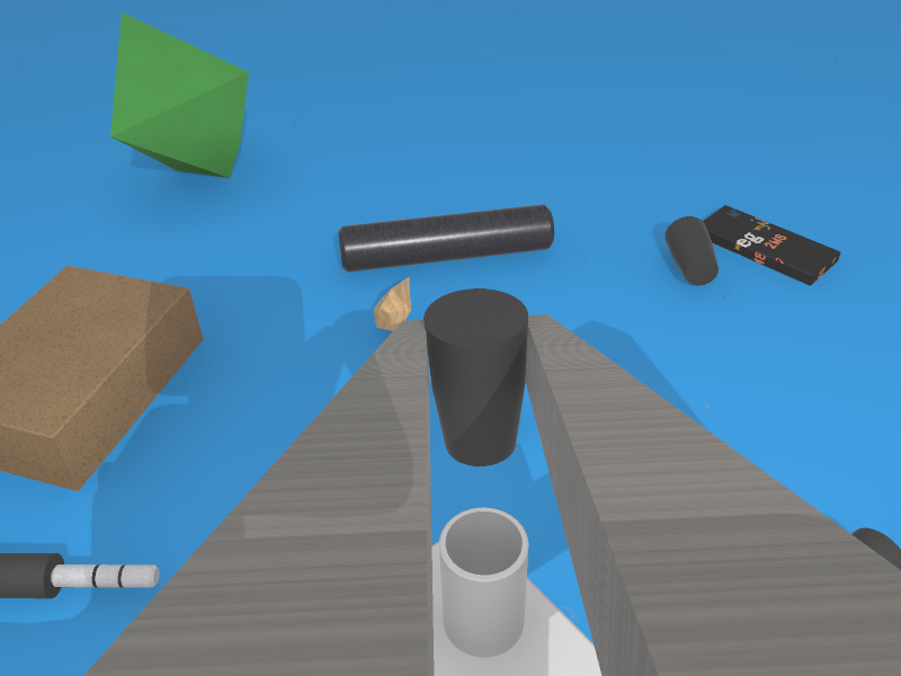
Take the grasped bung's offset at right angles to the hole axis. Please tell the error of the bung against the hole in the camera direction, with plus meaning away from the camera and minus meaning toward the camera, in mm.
-6.2 mm
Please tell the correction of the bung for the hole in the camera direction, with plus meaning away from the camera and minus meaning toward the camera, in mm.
+6.2 mm
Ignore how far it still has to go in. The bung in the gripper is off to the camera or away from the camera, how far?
To the camera, 6.2 mm.
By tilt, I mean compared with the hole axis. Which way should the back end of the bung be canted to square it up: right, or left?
It should be canted right.
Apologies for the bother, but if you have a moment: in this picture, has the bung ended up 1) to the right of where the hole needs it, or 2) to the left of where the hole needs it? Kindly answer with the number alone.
2
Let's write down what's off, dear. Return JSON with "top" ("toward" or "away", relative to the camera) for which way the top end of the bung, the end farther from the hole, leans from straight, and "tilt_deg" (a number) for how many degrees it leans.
{"top": "away", "tilt_deg": 5.4}
